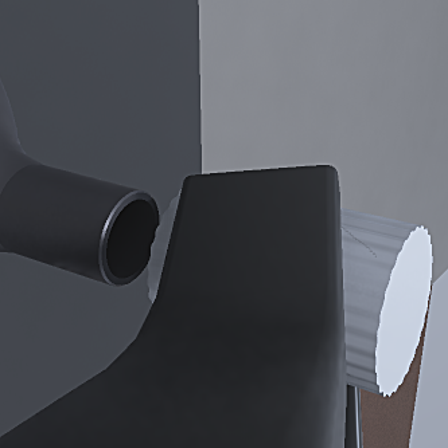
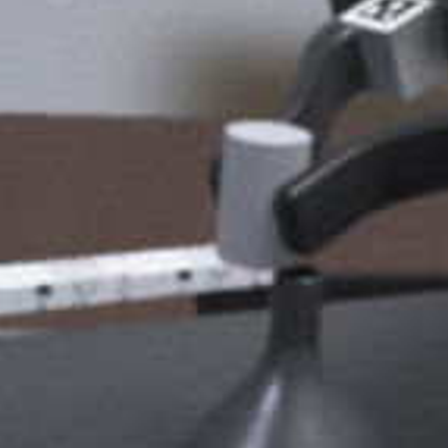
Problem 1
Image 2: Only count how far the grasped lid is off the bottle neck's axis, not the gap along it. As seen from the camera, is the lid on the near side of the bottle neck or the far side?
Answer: far
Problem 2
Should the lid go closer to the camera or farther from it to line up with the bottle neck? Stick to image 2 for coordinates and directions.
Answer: Closer
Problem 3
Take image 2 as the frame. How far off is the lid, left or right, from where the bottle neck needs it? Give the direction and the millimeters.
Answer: 8.8 mm left
